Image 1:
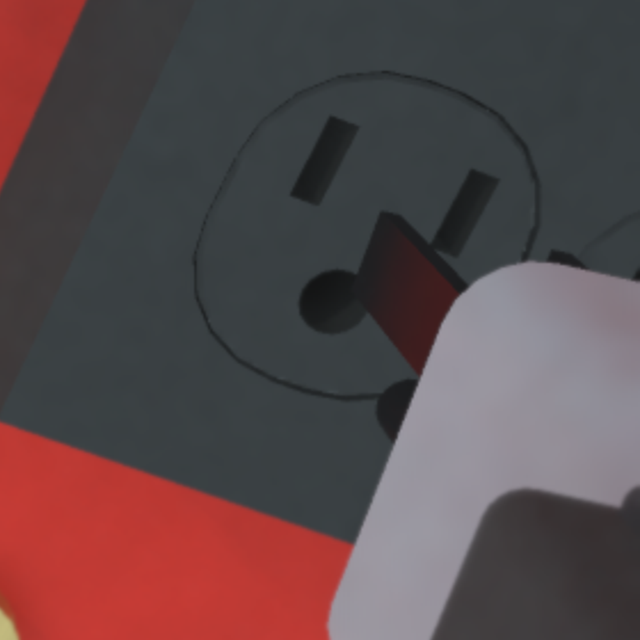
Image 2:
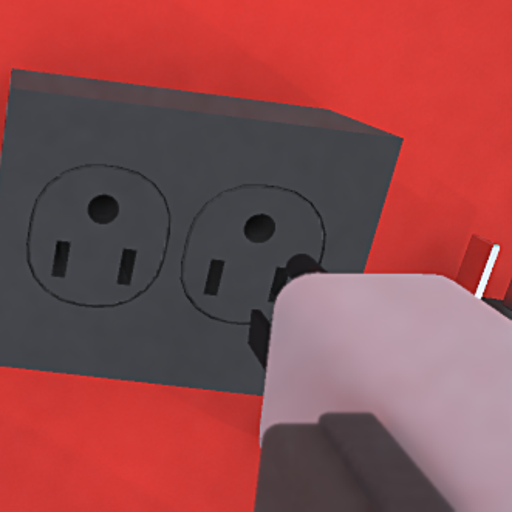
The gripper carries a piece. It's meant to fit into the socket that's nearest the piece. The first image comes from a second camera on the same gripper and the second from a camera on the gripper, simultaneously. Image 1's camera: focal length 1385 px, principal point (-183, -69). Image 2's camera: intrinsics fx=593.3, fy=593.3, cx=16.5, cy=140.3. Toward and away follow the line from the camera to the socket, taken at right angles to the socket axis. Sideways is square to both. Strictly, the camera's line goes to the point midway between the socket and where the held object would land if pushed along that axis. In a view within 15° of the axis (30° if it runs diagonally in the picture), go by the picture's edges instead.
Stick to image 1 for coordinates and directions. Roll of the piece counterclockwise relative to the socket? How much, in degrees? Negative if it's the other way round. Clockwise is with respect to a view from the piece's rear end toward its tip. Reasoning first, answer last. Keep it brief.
Across its tip, its midline runs from (394, 431) to (473, 230)
Matched to the socket, that would run from (381, 427) to (487, 234)
So it's rolled about 7° counterclockwise
Answer: 7
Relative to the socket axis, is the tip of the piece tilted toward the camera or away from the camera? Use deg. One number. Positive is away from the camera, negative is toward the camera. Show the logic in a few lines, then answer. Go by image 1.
Tip at (433, 333)
10 mm back along its center line: (503, 414)
If it were straight, that would be at (500, 413)
The difference has a component of 1.8 px away from the camera
At about 13.62 px/mm, that's 1.8 / 13.62 = 0.1 mm
Its rear end leans asin(0.1 / 10) = 1° that way, so its tip points toward the camera
Answer: -1
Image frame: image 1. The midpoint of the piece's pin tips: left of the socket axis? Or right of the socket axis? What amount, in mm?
0.6 mm left
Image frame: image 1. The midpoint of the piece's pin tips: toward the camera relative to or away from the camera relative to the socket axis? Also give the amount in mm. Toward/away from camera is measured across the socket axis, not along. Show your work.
Image 1: tip at (433, 333), socket at (366, 241)
Image 2: tip at (294, 298), socket at (252, 257)
Let g be the gap along the axis, d the offset away from image 1's camera, and s the offset to the right in image 1
s ≈ -0.6 mm
In image 1 it looks 7.5 mm out along the axis: 0.55 g + 0.83 d = 7.5
In image 2 it looks 9.0 mm out along the axis: 0.54 g - 0.82 d + 0.18 s = 9.0
Solving: g = 15.2 mm, d = -1.1 mm
Answer: 1.1 mm toward
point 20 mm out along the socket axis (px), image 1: (479, 375)
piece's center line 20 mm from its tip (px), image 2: (360, 374)
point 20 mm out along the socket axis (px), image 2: (301, 312)
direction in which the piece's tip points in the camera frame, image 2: [0.02, -0.25, 0.97]
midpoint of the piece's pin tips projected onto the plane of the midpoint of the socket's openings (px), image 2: (258, 257)
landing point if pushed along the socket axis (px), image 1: (353, 236)
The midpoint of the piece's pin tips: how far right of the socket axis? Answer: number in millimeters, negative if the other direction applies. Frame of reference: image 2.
0.8
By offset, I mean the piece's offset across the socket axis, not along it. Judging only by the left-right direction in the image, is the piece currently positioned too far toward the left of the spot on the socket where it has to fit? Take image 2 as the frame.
No
